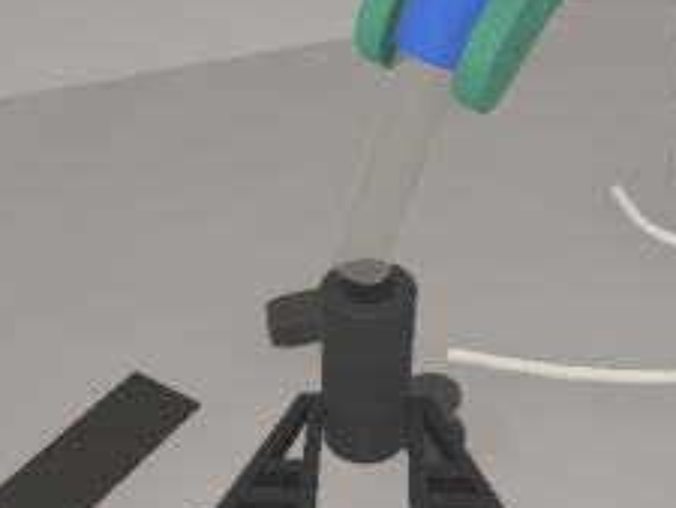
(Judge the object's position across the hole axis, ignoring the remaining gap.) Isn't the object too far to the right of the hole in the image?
No
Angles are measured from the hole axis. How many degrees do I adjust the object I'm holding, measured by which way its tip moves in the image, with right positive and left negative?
15°
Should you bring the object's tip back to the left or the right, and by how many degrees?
The right, 15°
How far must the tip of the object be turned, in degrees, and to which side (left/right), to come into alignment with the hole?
15 degrees, right
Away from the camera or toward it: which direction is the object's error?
Toward the camera.
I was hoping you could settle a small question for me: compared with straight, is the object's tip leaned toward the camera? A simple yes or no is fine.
Yes
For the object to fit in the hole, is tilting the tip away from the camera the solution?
Yes
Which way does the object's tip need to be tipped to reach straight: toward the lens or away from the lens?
Away from the lens, by 3°.
